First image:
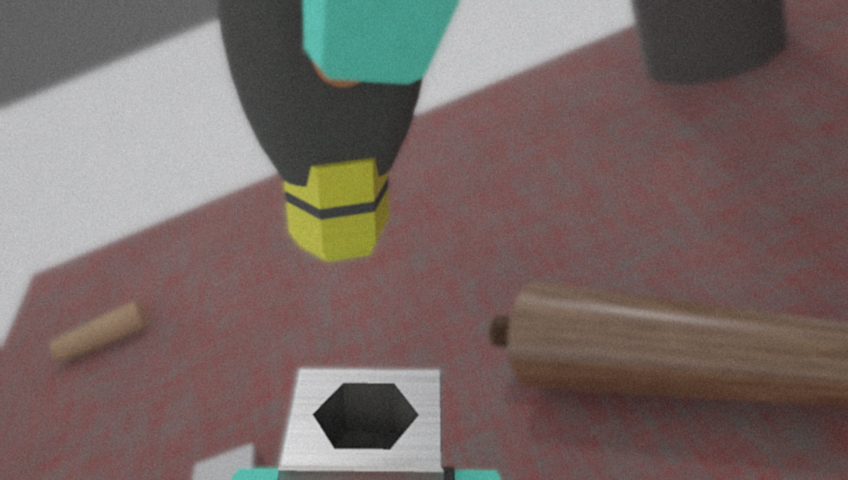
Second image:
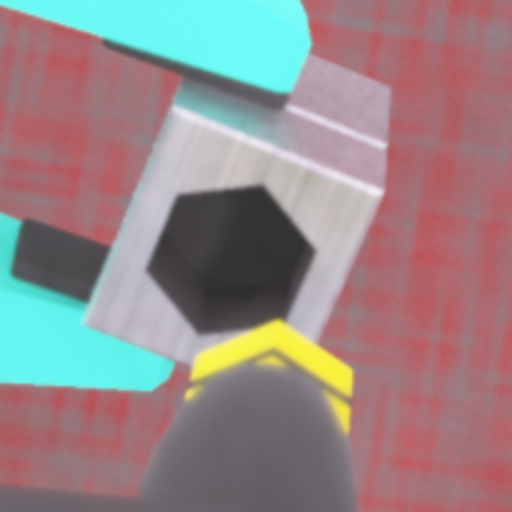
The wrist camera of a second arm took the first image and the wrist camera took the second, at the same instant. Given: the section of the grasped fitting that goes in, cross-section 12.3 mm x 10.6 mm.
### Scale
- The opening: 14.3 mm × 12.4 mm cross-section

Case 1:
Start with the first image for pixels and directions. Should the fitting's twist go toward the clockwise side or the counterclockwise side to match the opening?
clockwise
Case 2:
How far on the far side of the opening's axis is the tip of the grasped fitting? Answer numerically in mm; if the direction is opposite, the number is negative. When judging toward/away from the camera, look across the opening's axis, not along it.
5.0
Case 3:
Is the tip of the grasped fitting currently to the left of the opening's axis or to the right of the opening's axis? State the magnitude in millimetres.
1.9 mm left
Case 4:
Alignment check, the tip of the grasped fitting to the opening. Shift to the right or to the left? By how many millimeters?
1.9 mm right
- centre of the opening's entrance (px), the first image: [365, 414]
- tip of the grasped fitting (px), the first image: [341, 239]
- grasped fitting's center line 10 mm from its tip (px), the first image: [336, 165]
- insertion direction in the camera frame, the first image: [0.00, 0.84, 0.54]
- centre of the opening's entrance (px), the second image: [230, 260]
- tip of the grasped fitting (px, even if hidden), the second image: [273, 390]
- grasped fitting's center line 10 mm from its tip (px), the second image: [261, 459]
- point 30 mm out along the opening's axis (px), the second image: [188, 431]
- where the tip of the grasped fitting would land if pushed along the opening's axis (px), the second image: [295, 256]
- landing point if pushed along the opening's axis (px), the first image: [350, 389]
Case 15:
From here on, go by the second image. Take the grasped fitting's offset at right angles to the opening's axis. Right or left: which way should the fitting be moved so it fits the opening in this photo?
left
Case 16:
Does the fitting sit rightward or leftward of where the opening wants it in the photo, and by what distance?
Rightward, 5.1 mm
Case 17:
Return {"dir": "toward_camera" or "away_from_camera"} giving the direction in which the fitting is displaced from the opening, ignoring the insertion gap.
{"dir": "toward_camera"}
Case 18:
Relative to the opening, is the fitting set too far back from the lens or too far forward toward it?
Too far forward toward the lens, 1.5 mm.
